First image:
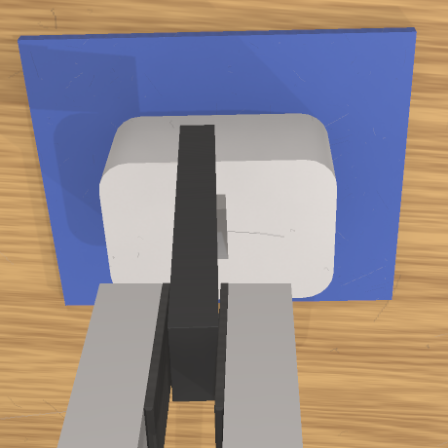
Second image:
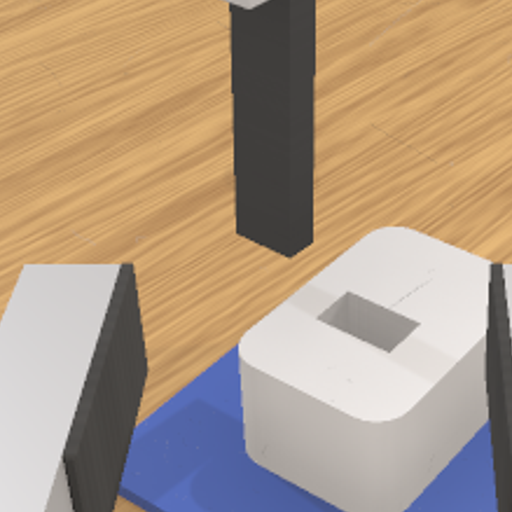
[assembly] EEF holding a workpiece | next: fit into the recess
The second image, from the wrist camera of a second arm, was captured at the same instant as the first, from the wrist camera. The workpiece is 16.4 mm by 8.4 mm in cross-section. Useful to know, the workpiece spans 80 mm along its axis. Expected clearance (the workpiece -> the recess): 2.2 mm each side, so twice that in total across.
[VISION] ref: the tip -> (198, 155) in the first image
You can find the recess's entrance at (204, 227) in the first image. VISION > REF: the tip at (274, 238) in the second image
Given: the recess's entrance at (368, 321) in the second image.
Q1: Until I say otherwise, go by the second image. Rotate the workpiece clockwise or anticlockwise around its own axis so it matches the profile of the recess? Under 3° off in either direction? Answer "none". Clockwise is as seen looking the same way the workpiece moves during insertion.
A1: none

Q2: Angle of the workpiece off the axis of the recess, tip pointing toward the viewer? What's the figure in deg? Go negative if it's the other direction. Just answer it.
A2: 2

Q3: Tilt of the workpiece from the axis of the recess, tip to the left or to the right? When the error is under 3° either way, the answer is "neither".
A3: neither

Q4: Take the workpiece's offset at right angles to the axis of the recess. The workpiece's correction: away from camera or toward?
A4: Toward the camera.

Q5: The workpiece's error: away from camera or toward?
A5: Away from the camera.

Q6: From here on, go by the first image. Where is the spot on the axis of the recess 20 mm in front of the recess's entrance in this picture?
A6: (200, 267)

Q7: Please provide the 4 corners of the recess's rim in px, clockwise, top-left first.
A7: (178, 195), (225, 194), (228, 258), (183, 259)

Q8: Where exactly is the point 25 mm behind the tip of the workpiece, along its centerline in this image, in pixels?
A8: (197, 205)

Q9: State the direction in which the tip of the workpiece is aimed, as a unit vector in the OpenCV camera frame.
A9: [-0.04, -0.57, 0.82]

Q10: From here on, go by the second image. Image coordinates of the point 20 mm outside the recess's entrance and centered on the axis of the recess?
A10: (368, 250)

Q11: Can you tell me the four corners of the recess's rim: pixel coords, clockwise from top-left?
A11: (315, 318), (348, 291), (421, 323), (389, 353)

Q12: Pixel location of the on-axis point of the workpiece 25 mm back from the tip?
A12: (273, 145)

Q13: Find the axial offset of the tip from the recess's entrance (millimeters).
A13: 11

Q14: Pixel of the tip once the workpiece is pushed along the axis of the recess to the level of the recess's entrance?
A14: (276, 277)

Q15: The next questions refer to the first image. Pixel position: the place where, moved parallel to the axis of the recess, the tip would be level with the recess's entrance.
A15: (200, 136)

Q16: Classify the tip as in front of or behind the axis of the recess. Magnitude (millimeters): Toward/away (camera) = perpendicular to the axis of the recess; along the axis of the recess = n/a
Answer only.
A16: 27 mm in front

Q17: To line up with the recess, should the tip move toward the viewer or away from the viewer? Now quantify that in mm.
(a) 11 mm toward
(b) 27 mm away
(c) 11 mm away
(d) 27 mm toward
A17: b
